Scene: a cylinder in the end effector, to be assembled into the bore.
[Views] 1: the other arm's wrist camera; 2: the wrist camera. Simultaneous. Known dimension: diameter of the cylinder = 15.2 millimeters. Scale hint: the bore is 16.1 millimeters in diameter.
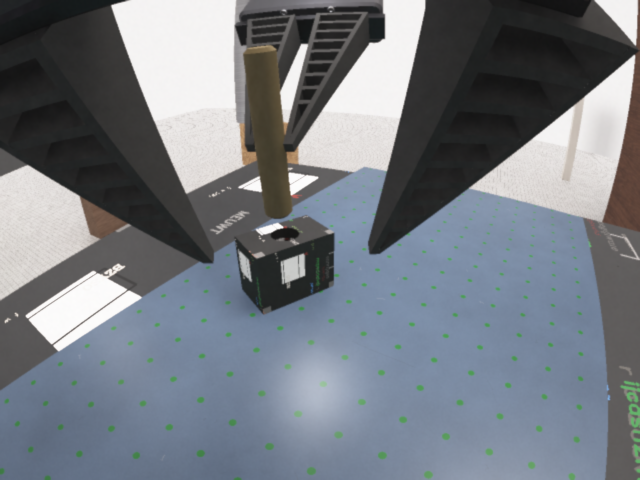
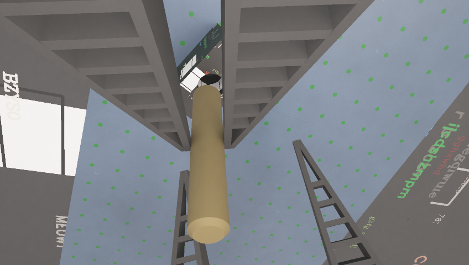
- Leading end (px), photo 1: [279, 213]
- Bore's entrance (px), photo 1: [284, 234]
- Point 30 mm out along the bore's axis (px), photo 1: [281, 182]
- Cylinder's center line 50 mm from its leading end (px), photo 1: [267, 125]
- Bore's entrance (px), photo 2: [211, 86]
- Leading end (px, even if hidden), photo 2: [206, 94]
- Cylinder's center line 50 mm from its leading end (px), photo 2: [207, 158]
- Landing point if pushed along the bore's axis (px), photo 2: [206, 85]
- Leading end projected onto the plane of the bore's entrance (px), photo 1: [280, 233]
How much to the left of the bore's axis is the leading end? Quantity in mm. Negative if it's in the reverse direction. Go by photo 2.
2.7
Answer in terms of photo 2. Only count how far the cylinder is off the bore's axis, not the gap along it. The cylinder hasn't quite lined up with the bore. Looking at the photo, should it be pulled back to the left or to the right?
It should be pulled back to the right.
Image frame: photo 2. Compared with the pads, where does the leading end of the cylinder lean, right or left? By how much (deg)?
0 deg
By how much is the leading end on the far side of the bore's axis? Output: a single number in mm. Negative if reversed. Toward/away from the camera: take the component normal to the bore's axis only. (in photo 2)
-0.8
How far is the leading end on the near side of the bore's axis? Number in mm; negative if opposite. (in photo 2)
0.8
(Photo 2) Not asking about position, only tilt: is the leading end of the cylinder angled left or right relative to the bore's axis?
Right
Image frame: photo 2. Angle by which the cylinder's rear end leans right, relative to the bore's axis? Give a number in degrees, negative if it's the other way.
-2
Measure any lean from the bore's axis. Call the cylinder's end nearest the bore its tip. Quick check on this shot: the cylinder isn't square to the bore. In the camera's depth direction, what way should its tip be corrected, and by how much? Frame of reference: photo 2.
Away from the camera, 7°
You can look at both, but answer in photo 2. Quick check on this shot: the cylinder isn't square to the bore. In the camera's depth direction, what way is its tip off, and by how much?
Toward the camera, 7°
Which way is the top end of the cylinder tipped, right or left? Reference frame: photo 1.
It's tipped left.
